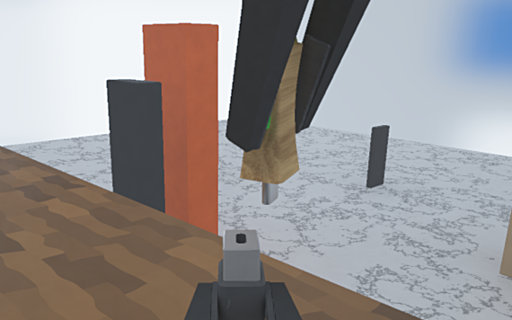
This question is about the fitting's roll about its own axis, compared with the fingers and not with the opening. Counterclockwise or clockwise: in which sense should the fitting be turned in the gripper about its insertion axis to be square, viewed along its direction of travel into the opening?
Clockwise

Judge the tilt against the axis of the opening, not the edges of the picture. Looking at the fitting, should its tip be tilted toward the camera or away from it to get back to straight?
toward

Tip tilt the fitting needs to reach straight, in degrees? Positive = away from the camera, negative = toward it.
-5°

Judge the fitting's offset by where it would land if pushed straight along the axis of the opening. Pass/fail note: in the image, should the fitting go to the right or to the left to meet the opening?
To the left

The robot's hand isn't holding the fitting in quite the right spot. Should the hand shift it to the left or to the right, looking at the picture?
It should shift it to the left.

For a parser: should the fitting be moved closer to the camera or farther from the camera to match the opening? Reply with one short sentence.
It should be moved closer to the camera.

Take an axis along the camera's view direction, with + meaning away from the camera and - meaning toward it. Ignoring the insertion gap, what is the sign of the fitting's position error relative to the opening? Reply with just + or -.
+

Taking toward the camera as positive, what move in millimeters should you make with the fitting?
8.5 mm

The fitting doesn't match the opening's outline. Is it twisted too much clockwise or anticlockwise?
clockwise
